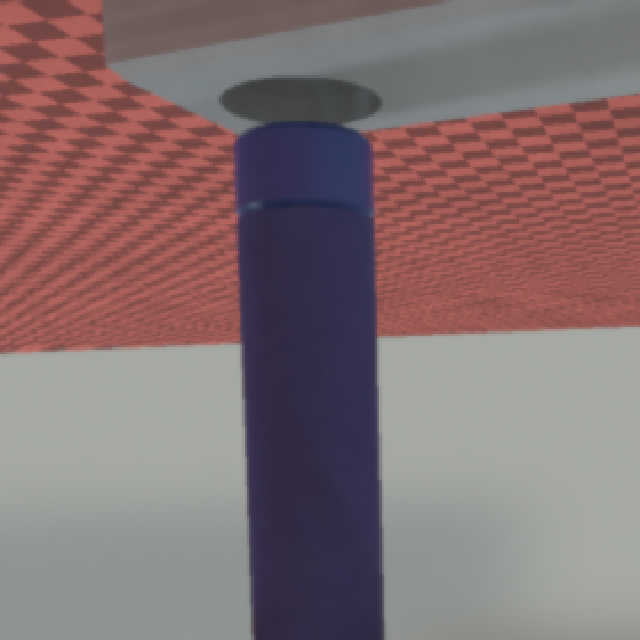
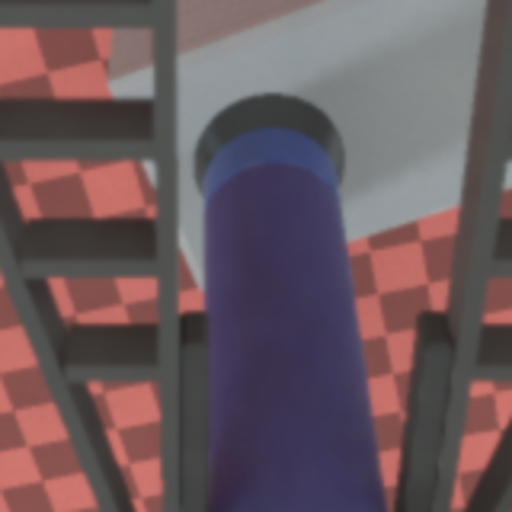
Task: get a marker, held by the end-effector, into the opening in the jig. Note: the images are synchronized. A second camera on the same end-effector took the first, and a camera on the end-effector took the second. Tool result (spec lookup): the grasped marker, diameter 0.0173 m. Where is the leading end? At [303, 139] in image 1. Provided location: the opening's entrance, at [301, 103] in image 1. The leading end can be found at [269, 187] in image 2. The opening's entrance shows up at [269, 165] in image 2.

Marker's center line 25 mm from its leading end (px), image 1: [309, 343]
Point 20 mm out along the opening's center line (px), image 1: [306, 270]
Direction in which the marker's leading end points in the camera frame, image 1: [-0.02, -0.99, -0.11]
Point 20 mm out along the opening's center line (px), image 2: [275, 245]
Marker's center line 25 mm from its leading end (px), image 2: [278, 292]
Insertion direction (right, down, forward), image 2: [0.00, -0.67, 0.74]
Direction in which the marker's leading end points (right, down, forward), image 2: [0.00, -0.67, 0.74]
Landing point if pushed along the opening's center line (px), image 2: [268, 172]
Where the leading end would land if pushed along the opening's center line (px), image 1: [302, 106]
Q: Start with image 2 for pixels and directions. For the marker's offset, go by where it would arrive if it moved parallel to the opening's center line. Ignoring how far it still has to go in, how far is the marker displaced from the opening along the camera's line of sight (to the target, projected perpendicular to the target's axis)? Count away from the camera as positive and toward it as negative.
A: +1.0 mm
